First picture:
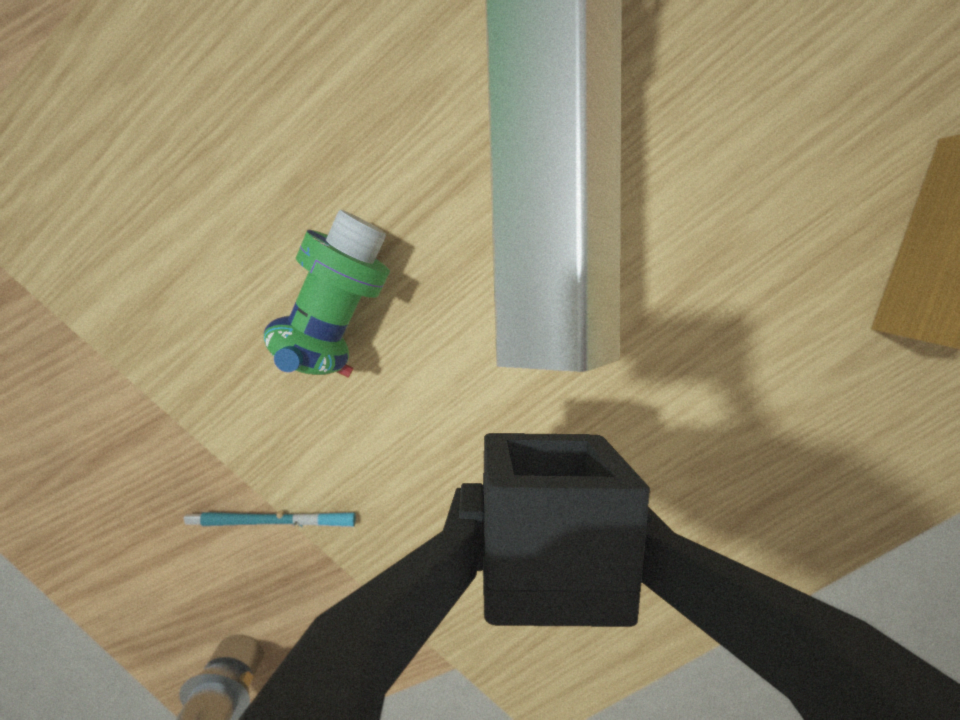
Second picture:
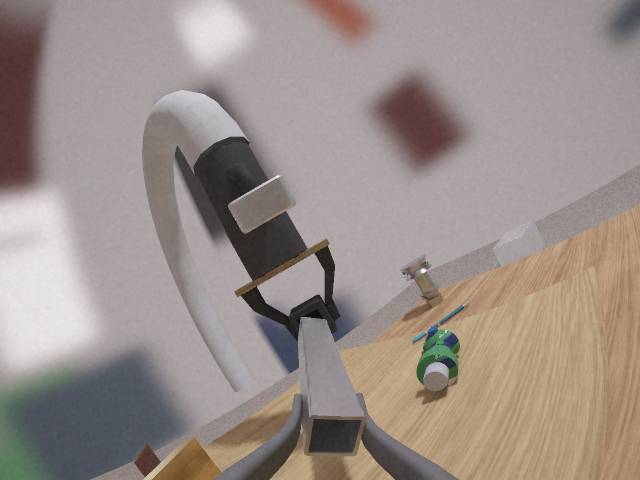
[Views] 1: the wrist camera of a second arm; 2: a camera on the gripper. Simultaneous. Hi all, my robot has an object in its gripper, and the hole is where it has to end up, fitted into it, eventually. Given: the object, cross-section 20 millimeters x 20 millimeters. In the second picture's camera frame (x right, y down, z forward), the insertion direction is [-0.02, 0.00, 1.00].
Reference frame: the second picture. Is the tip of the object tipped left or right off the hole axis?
left

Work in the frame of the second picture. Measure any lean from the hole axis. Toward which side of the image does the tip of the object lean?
Left

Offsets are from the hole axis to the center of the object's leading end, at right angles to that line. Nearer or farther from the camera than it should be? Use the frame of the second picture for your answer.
nearer

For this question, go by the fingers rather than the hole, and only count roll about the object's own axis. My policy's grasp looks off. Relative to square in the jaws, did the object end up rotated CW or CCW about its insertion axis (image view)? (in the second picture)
CW

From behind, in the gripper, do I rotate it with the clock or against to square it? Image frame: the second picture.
against

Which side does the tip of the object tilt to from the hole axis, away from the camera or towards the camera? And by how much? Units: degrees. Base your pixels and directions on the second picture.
0°
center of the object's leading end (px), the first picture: (558, 362)
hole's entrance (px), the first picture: (554, 456)
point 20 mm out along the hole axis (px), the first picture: (559, 368)
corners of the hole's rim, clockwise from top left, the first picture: (506, 439), (587, 441), (615, 476), (514, 475)
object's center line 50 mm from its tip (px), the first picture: (555, 112)
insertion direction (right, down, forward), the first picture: [-0.02, 0.99, 0.15]
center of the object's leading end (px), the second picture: (312, 330)
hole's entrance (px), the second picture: (312, 324)
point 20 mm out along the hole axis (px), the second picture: (312, 331)
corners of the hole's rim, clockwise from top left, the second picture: (296, 320), (317, 308), (329, 328), (308, 339)
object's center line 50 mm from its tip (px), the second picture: (317, 355)
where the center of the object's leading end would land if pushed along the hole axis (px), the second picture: (312, 322)
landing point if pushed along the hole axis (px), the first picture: (554, 459)

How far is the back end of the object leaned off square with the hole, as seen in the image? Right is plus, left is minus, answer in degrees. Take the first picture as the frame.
-4°

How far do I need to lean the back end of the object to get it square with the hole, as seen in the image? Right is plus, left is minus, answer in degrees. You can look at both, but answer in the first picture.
4°
